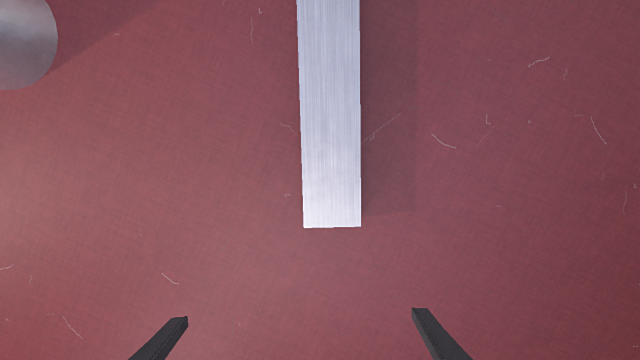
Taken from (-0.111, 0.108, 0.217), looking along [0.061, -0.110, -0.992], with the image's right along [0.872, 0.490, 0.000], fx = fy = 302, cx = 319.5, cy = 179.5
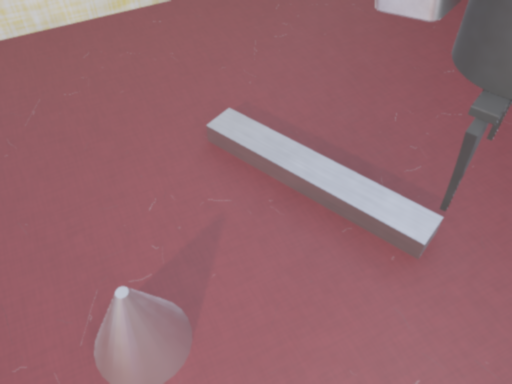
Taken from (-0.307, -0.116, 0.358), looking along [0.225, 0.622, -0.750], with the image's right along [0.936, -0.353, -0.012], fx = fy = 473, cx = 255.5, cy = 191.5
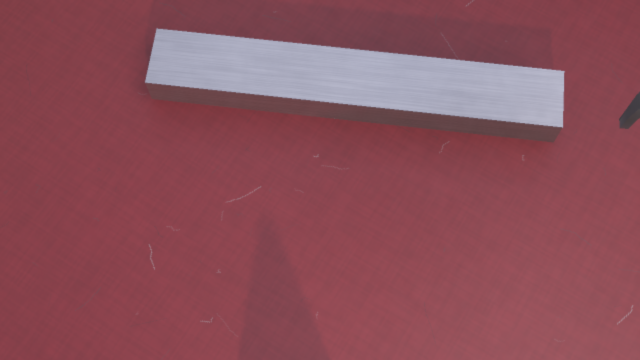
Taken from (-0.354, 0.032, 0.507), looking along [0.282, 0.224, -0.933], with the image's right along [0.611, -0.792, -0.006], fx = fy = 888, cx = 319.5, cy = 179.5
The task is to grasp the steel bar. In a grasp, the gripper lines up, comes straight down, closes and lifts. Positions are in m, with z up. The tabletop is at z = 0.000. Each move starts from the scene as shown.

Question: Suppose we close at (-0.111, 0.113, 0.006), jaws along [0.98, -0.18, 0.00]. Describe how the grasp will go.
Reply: It swings in the fingers, since they grip too far from its center of mass.

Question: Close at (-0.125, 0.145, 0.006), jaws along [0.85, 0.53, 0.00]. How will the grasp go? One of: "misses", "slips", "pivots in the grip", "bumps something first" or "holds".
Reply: pivots in the grip
